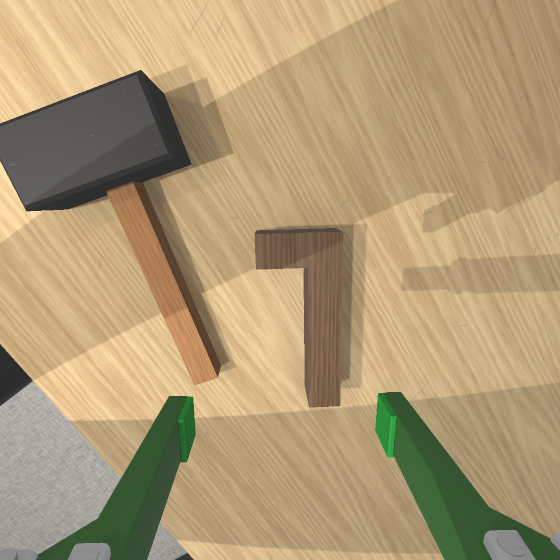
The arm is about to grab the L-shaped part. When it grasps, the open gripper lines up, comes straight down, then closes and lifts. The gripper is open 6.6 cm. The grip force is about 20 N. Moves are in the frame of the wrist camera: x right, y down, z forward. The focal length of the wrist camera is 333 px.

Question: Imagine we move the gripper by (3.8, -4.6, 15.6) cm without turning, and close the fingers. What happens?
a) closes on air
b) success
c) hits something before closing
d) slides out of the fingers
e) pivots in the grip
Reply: b
